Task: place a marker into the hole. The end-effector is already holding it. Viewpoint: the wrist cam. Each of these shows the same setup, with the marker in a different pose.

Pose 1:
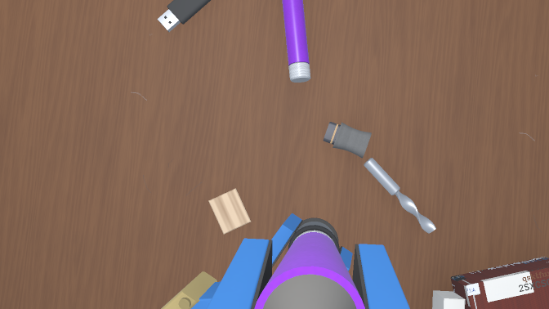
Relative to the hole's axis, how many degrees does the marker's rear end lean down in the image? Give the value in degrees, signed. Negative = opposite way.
-0.1

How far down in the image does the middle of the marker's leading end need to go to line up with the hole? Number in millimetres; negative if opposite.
0.1
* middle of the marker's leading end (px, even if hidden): (313, 253)
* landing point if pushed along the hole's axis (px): (313, 250)
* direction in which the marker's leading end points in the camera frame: [-0.01, 0.05, 1.00]

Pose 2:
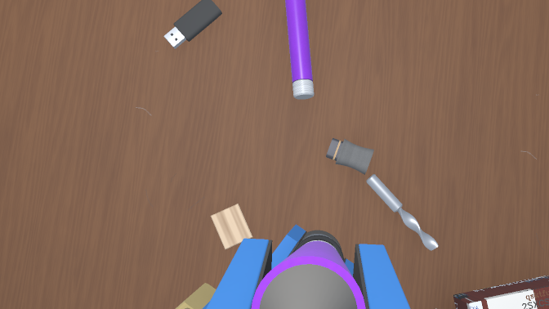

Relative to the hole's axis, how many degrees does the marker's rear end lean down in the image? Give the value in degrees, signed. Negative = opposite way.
-0.3

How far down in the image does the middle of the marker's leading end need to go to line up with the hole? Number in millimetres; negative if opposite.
0.0
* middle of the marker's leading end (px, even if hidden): (317, 263)
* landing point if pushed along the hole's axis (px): (317, 261)
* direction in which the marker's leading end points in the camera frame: [0.01, 0.10, 1.00]

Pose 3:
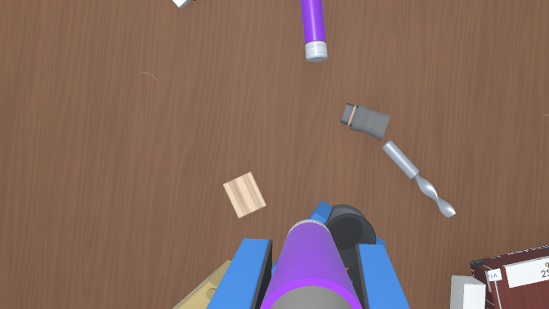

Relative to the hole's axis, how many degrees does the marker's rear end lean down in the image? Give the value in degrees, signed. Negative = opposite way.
0.7

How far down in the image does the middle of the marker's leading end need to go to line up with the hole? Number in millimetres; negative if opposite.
-0.4
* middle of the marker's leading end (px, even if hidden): (309, 242)
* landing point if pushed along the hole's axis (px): (309, 241)
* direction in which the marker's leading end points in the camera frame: [-0.02, -0.01, 1.00]

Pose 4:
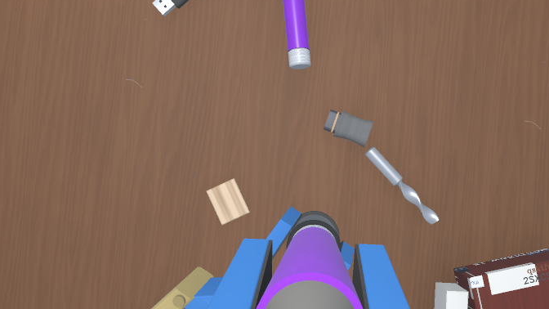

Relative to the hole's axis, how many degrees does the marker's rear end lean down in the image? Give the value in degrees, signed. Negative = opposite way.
0.0

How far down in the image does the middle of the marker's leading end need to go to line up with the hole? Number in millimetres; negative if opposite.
0.0
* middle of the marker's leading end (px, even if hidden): (313, 247)
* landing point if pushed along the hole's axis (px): (313, 247)
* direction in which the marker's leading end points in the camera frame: [-0.01, 0.02, 1.00]

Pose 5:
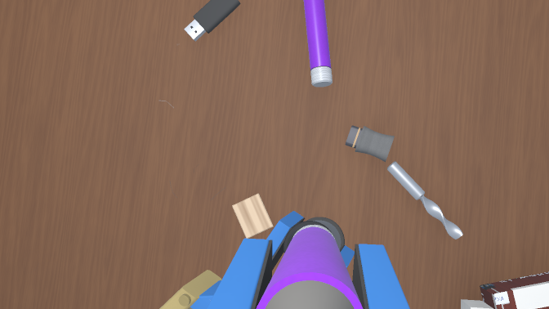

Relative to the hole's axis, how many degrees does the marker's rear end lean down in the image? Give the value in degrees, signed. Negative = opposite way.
3.2

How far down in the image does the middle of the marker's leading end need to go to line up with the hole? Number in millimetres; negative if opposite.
0.3
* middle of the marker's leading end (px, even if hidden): (313, 247)
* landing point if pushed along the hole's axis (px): (315, 246)
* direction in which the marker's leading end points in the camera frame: [-0.01, 0.02, 1.00]

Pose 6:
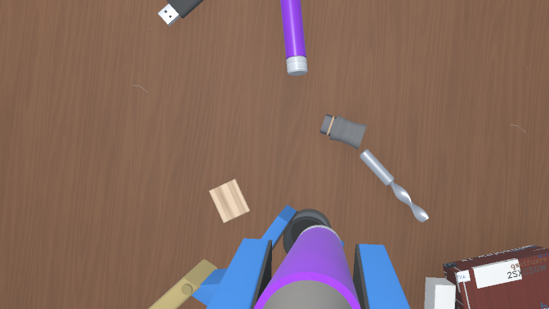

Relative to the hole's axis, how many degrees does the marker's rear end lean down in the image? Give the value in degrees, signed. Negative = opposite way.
-0.1

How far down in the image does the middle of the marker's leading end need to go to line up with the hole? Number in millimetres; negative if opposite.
-0.3
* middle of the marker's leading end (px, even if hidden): (318, 247)
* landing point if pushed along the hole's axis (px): (318, 241)
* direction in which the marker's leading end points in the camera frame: [0.02, 0.02, 1.00]
